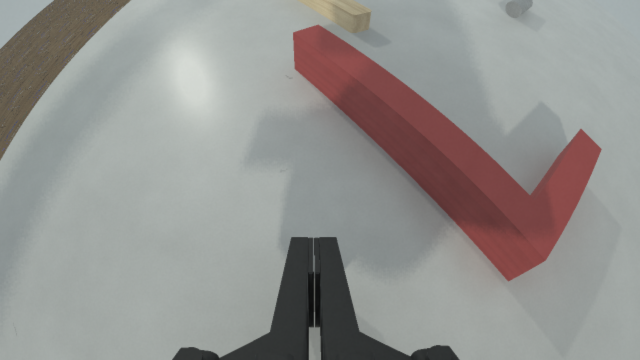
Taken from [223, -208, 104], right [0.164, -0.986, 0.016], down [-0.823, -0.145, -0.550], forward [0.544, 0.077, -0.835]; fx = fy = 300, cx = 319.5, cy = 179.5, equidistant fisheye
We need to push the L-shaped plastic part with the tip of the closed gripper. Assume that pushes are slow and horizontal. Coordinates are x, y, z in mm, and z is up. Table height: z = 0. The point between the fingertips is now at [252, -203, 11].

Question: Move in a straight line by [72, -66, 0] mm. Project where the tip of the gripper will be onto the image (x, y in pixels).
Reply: [476, 133]

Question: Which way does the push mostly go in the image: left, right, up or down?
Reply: right

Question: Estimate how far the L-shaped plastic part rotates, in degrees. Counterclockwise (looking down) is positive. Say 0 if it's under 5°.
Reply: 0

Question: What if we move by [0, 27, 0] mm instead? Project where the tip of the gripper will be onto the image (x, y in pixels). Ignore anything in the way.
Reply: [233, 249]
